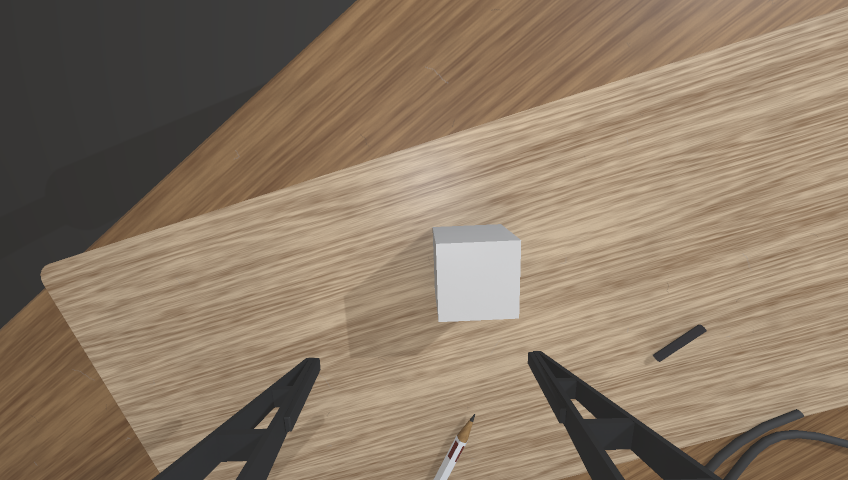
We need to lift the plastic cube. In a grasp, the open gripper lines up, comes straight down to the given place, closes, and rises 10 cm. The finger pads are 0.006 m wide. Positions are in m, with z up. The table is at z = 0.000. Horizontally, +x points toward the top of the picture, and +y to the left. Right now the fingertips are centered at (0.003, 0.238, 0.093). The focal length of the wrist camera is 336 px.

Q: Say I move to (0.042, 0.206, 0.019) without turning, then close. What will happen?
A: It's held firmly, and lifts cleanly.
